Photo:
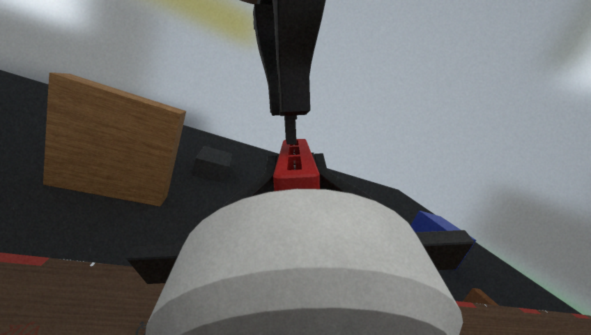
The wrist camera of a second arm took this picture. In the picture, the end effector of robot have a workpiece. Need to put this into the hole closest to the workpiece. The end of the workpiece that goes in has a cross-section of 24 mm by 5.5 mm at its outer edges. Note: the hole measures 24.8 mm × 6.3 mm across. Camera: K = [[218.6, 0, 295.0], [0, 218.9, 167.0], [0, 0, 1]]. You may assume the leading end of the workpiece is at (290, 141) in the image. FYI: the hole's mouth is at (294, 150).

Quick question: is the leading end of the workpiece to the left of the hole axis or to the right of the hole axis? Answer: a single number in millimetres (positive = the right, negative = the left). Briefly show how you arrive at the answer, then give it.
Leading end at (290, 141), hole at (294, 150)
Gap along the axis ≈ 4.7 mm
Pushed straight in, it lands at (291, 149)
Its miss has a component of 3.0 px to the left
Scale that way ≈ 1.67 px/mm
Offset = 3.0 / 1.67 = 1.8 mm
=> -1.8
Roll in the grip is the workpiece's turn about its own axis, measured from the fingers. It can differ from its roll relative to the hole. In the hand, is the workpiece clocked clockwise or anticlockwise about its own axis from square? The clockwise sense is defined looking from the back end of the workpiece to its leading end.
Clockwise
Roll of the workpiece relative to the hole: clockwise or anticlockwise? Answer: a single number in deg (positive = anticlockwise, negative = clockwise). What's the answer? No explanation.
+3
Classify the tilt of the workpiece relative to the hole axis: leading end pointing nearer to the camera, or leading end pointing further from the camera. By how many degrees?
Nearer, 1°
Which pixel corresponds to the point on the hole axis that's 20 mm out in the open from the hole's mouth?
(292, 115)
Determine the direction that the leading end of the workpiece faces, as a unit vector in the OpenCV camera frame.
[0.05, 0.97, 0.25]
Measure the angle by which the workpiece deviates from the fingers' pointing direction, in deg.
0°
